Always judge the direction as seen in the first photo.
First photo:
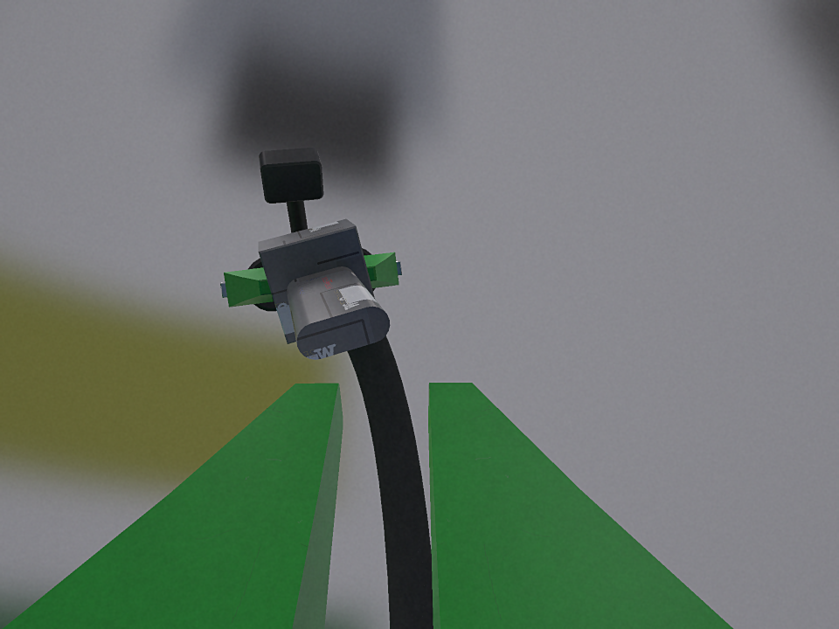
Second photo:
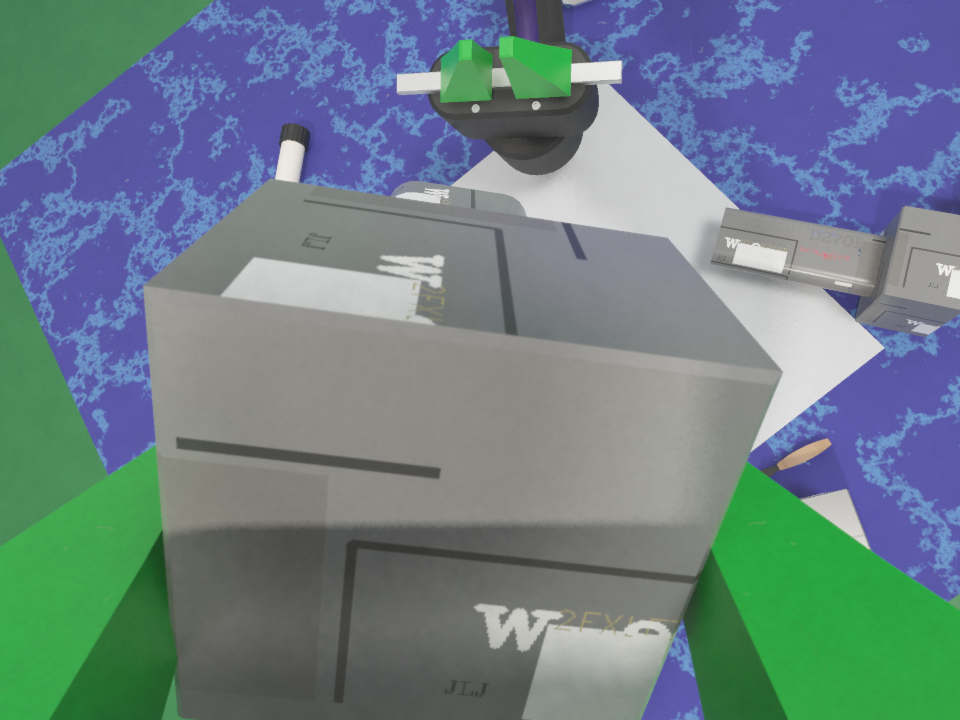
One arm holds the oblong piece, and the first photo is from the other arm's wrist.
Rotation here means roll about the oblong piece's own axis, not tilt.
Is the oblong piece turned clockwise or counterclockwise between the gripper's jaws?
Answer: Counterclockwise
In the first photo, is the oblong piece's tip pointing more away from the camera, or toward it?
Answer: Toward
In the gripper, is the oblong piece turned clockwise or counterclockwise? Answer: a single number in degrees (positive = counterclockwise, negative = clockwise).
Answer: 9
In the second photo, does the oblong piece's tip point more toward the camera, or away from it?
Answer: Away
